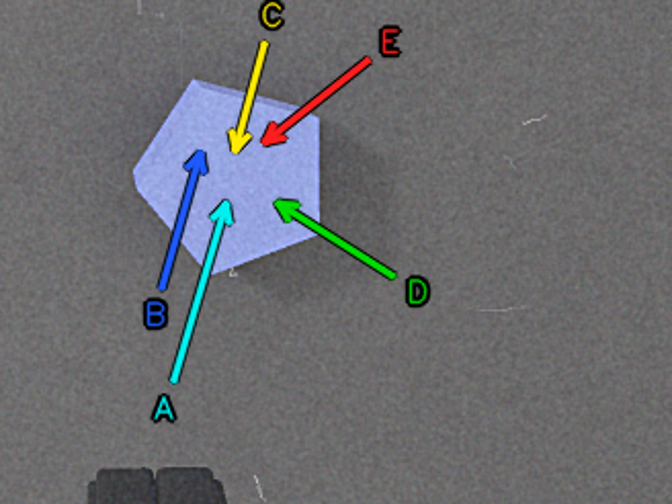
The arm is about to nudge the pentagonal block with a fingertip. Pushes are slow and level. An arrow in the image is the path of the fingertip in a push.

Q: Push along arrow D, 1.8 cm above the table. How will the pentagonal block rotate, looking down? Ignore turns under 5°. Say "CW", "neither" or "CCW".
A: neither
